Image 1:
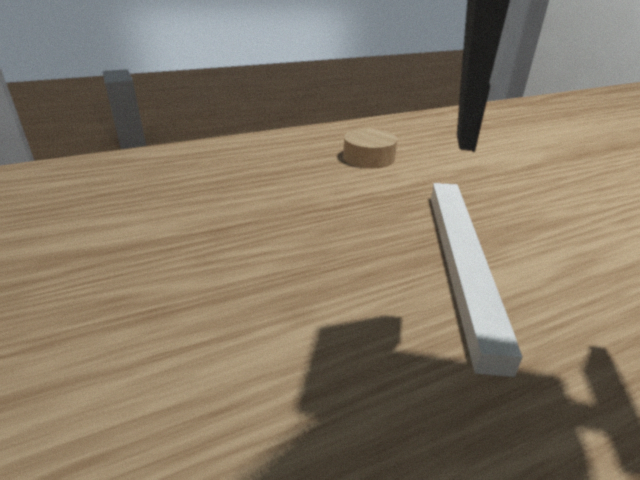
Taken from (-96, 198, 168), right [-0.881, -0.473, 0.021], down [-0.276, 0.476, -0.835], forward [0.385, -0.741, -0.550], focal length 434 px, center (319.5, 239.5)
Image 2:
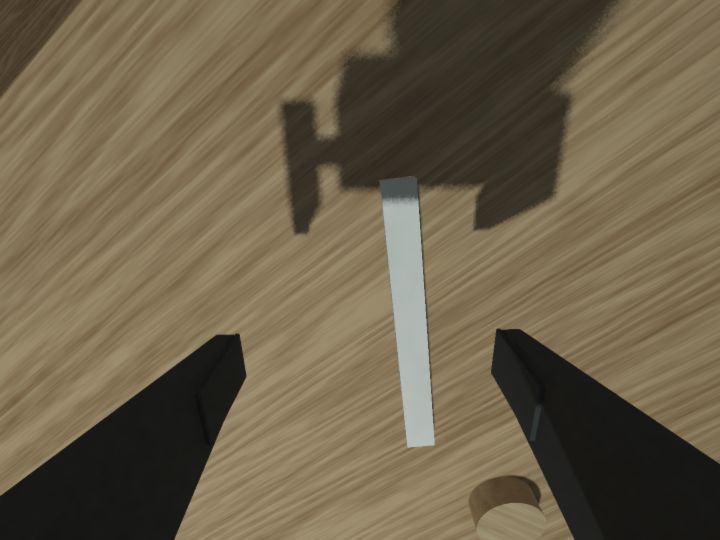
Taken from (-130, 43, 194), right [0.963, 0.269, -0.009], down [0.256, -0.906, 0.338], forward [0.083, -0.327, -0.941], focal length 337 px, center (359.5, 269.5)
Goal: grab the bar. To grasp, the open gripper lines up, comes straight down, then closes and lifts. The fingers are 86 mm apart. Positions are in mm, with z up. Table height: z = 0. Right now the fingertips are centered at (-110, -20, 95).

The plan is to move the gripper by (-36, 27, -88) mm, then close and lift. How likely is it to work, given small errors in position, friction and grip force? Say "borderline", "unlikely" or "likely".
unlikely
